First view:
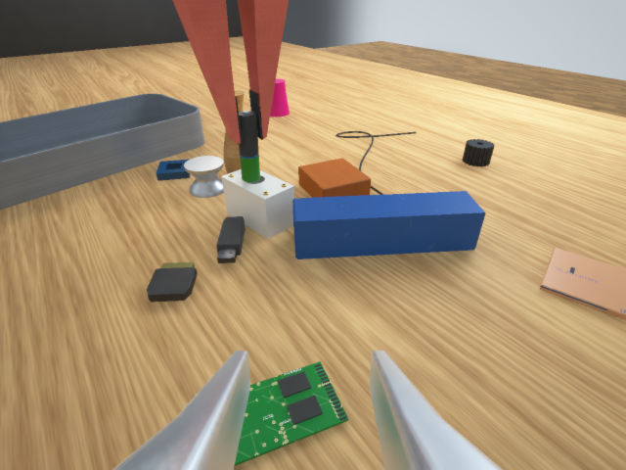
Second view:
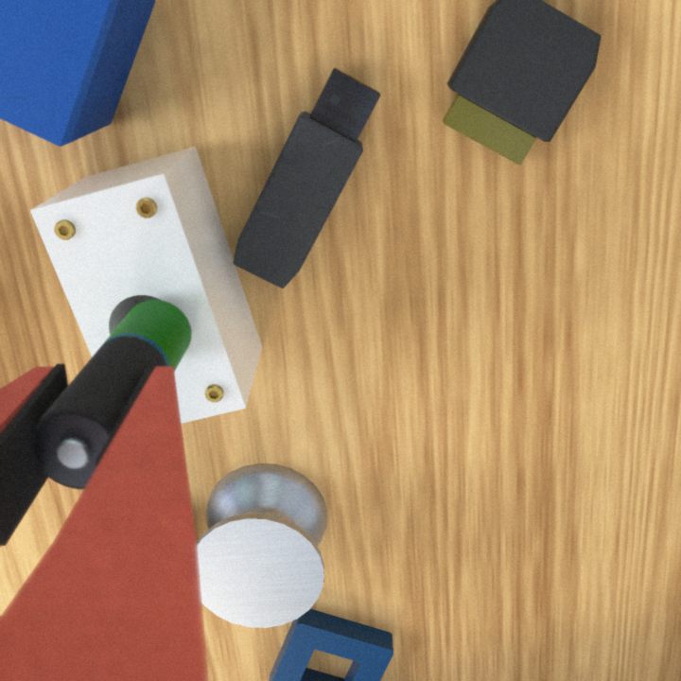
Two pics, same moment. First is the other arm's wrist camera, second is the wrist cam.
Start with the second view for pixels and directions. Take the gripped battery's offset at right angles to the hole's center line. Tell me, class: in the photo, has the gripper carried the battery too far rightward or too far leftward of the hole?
It has carried it too far rightward.

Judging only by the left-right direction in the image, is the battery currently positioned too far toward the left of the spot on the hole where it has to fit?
No

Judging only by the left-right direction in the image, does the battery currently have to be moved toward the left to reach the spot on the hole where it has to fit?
Yes

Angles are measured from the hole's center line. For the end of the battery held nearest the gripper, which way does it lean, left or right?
left

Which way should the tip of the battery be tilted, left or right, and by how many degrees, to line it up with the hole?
Left, 1.7 degrees
